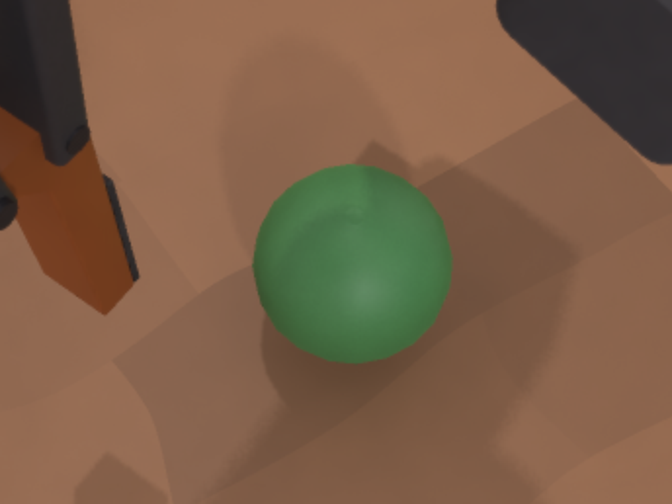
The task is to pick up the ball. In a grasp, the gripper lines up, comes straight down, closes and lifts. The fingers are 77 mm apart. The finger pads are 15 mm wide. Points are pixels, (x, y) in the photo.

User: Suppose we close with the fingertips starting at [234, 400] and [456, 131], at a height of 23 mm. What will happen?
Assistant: It's held firmly, and lifts cleanly.
